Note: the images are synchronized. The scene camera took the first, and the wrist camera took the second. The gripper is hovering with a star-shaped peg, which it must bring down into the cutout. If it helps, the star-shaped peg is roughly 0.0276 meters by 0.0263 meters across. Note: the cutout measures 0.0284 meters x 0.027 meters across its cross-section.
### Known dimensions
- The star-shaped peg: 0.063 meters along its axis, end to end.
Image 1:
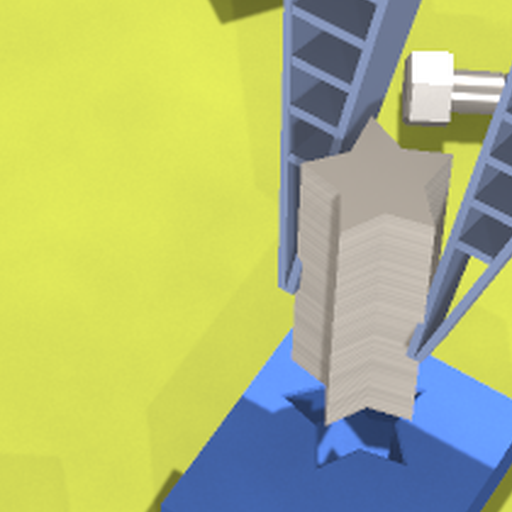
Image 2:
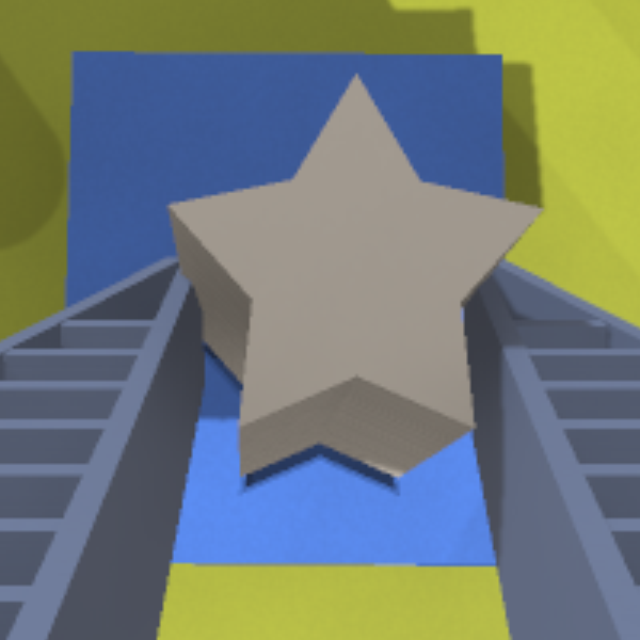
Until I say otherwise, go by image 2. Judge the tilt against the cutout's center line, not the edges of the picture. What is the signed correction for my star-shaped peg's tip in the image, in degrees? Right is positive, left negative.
3°
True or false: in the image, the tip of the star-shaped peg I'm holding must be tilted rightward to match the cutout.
True
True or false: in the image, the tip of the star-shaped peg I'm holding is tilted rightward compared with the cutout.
False
